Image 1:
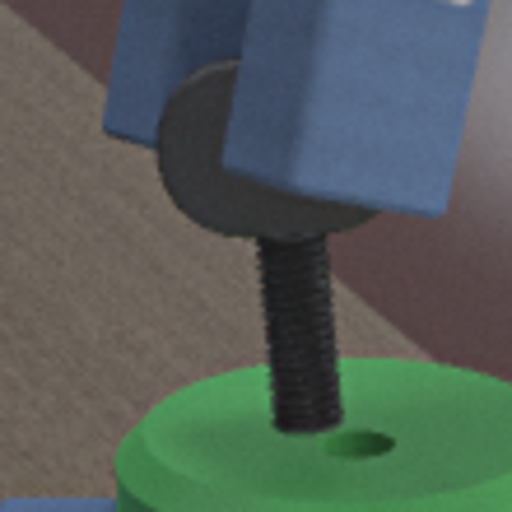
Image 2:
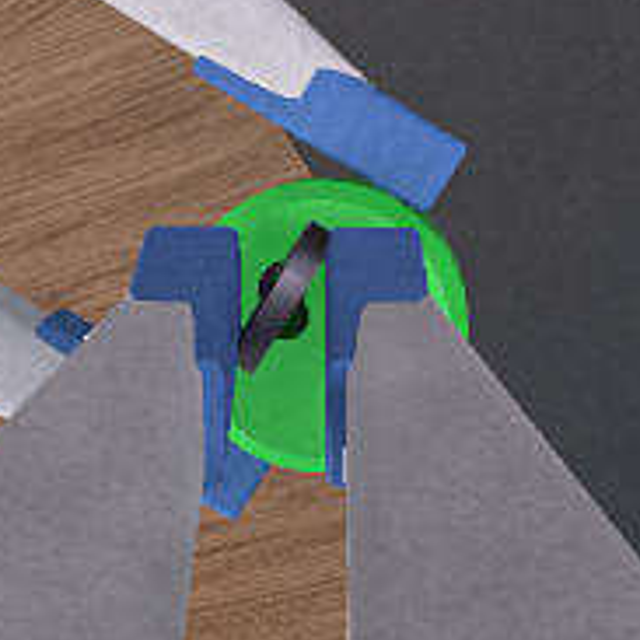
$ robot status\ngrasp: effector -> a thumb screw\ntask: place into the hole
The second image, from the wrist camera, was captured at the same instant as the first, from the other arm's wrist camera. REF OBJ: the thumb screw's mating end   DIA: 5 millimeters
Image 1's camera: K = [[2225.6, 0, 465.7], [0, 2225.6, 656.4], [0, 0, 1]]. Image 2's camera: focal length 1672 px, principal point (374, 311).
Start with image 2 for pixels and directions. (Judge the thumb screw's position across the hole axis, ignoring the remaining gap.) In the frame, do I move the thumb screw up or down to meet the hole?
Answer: down
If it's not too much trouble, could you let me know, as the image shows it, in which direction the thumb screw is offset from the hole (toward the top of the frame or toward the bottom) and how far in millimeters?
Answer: Toward the top of the frame, 3.8 mm
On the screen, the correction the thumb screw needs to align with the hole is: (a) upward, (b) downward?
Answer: (b) downward
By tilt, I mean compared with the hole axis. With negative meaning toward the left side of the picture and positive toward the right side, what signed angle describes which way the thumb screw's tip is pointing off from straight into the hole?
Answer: -5.0°
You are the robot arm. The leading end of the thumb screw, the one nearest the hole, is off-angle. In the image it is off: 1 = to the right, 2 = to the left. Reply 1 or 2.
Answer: 2
